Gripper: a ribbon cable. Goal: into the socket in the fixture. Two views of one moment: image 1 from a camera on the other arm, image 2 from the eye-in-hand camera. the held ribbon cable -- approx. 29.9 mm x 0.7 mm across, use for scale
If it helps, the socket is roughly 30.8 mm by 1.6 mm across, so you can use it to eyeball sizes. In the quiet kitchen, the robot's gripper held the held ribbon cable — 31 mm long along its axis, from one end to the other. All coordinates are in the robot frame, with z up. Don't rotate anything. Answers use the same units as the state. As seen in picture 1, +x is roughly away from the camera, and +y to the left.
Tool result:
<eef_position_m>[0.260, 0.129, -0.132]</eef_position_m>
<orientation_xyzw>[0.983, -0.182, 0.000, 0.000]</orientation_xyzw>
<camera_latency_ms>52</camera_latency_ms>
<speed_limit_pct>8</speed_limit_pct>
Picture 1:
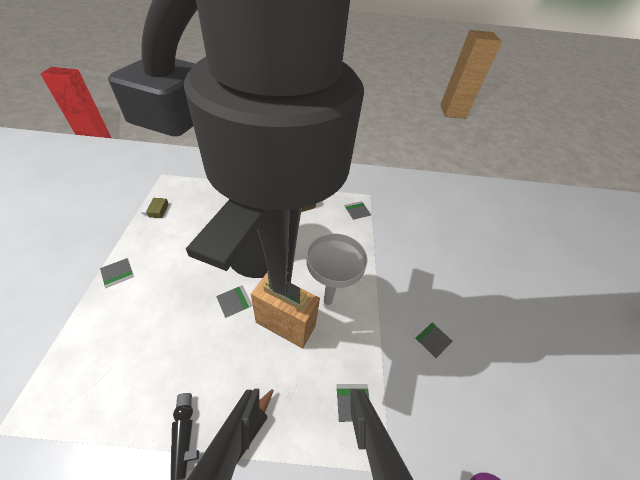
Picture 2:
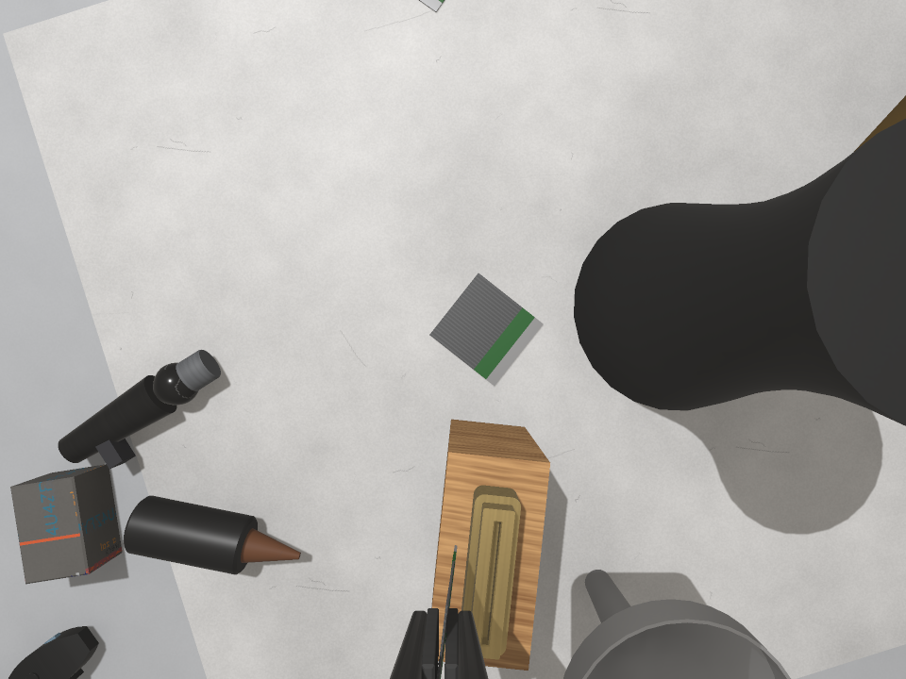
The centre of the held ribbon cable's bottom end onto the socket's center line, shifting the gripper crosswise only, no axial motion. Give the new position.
[0.272, 0.129, -0.132]
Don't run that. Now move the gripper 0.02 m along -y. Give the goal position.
[0.260, 0.109, -0.132]
